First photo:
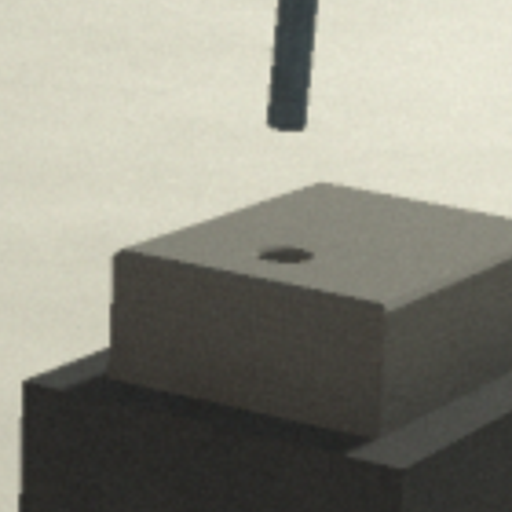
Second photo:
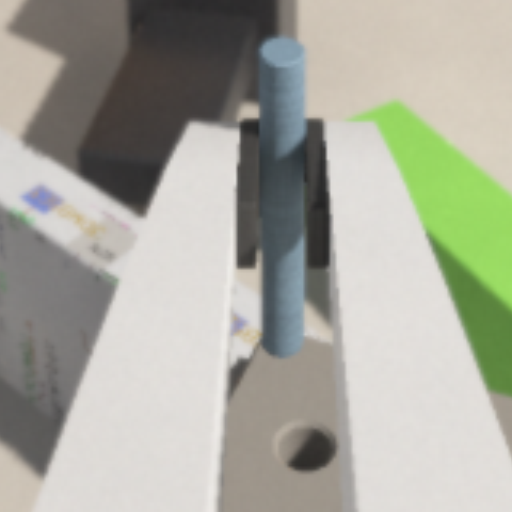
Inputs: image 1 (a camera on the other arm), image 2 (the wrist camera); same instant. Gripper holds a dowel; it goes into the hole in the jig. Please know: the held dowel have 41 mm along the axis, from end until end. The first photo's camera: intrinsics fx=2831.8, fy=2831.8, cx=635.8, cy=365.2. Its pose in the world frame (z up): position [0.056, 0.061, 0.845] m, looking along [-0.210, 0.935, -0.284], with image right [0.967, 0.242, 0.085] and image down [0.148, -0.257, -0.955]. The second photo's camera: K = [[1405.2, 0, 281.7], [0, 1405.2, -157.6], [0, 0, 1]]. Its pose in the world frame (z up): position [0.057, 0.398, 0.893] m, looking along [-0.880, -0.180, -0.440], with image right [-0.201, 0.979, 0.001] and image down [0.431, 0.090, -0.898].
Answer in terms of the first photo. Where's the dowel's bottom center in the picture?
[285, 128]
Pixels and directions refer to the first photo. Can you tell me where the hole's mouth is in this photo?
[283, 254]
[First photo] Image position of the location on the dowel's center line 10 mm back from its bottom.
[293, 45]
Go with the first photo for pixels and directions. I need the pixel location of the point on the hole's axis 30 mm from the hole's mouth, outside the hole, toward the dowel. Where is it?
[295, 11]
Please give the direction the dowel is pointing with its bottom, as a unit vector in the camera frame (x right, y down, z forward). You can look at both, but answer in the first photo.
[-0.13, 0.95, 0.29]
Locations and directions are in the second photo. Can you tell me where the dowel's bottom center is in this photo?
[282, 342]
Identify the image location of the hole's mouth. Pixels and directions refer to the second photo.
[304, 445]
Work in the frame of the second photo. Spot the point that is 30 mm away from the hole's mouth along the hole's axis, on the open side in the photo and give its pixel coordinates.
[307, 250]
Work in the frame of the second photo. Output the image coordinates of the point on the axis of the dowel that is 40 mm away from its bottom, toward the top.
[282, 60]
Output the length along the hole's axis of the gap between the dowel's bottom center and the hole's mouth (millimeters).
16 mm
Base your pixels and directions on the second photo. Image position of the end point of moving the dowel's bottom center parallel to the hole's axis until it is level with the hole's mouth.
[282, 444]
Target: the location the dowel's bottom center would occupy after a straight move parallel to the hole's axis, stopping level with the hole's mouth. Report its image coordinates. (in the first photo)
[279, 260]
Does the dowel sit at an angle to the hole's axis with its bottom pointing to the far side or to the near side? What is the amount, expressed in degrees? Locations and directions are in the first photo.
0°
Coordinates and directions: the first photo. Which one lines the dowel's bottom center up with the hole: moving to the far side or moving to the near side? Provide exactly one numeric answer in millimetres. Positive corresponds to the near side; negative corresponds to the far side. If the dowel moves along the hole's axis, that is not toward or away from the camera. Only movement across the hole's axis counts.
-3
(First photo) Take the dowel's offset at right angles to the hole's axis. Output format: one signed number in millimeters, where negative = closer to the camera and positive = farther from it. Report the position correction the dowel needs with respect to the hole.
3
